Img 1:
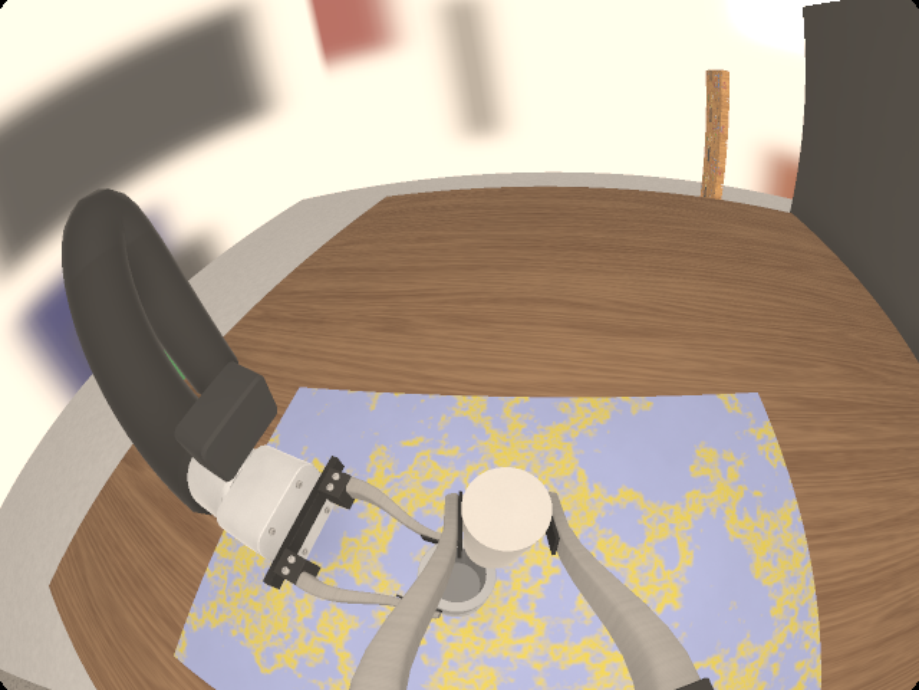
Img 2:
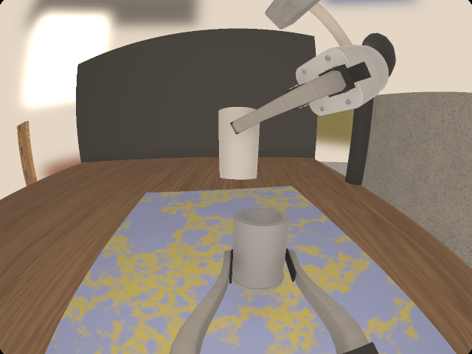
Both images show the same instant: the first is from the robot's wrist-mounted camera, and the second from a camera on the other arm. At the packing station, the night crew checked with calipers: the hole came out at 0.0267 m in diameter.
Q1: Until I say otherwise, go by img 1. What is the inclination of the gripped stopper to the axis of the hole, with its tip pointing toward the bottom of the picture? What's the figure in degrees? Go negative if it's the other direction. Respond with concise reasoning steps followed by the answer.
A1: Tip at [493, 540]
30 mm back along its center line: [502, 520]
If it were straight, that would be at [502, 520]
The difference has a component of 0.0 px toward the top of the picture
At about 2.78 px/mm, that's 0.0 / 2.78 = 0.0 mm
Its rear end leans asin(0.0 / 30) = 0° that way
Answer: 0
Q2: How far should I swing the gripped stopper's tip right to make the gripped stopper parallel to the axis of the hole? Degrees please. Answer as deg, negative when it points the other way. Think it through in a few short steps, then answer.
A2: Tip at [493, 540]
30 mm back along its center line: [502, 520]
If it were straight, that would be at [502, 520]
The difference has a component of 0.0 px left
At about 3.0 px/mm, that's 0.0 / 3.0 = 0.0 mm
Its rear end leans asin(0.0 / 30) = 0° that way
Answer: 0
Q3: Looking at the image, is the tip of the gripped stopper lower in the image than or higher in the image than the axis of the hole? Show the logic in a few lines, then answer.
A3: Tip at [493, 540], hole at [456, 574]
Gap along the axis ≈ 23.3 mm
Pushed straight in, it lands at [488, 551]
Its miss has a component of 22.7 px toward the top of the picture
Scale that way ≈ 2.03 px/mm
Offset = 22.7 / 2.03 = 11.2 mm
Answer: Higher
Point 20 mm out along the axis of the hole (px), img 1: [457, 568]
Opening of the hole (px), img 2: [261, 216]
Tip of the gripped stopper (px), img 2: [238, 177]
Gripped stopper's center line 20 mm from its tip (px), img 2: [238, 146]
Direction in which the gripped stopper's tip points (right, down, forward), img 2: [-0.02, 0.99, 0.11]
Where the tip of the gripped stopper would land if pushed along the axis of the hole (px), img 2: [237, 210]
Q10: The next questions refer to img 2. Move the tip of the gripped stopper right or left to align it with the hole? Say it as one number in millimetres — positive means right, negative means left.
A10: +15.9
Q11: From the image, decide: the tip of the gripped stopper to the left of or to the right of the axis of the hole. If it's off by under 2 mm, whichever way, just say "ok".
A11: Left
